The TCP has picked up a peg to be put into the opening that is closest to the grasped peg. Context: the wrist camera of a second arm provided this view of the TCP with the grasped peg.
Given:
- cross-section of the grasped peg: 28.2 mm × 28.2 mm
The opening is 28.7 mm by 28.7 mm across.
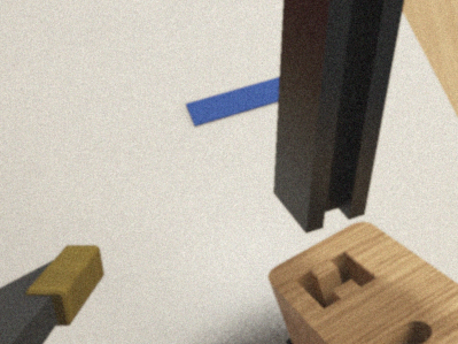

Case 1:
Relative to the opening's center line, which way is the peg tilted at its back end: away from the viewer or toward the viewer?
Toward
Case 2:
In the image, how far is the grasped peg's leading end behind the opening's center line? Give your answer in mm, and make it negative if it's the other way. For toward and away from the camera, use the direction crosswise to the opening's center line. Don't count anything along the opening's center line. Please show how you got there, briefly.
Tip at (318, 203), opening at (334, 278)
Gap along the axis ≈ 45.4 mm
Pushed straight in, it lands at (342, 285)
Its miss has a component of 9.1 px toward the viewer
Scale that way ≈ 1.34 px/mm
Offset = 9.1 / 1.34 = 6.8 mm
Final answer: -6.8
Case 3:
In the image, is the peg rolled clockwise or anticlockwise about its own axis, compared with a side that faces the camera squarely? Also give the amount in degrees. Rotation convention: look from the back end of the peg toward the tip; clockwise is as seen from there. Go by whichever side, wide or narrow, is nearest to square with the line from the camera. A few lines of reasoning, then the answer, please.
Across its tip, its midline runs from (288, 212) to (346, 195)
Square to the camera, that would run from (285, 200) to (352, 207)
So it's rolled about 34° anticlockwise
Final answer: 34 degrees anticlockwise
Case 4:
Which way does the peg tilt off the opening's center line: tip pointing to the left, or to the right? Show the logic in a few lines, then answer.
Tip at (318, 203)
50 mm back along its center line: (331, 96)
If it were straight, that would be at (286, 92)
The difference has a component of 41.3 px to the right
At about 2.72 px/mm, that's 41.3 / 2.72 = 15.2 mm
Its back end leans asin(15.2 / 50) = 18° that way, so its tip points to the left
Final answer: Left
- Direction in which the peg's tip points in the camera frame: [-0.10, 0.73, 0.67]
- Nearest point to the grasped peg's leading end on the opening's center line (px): (310, 197)
